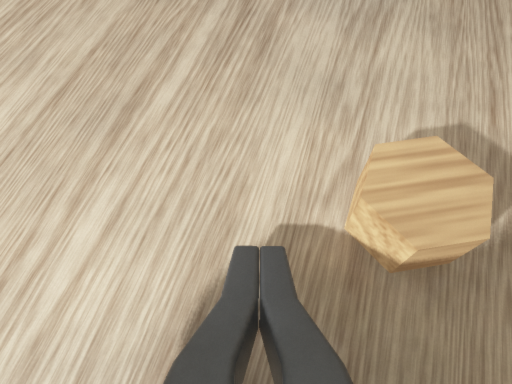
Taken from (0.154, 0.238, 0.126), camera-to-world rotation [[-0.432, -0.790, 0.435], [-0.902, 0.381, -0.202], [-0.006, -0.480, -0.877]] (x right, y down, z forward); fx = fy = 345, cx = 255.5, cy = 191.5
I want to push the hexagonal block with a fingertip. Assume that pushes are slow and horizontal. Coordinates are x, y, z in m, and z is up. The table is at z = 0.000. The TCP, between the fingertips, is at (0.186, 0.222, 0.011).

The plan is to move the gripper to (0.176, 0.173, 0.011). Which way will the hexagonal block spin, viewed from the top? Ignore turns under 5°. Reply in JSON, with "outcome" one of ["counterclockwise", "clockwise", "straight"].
{"outcome": "counterclockwise"}

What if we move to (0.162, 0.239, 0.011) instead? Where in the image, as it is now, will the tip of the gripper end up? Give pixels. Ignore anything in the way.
(242, 356)
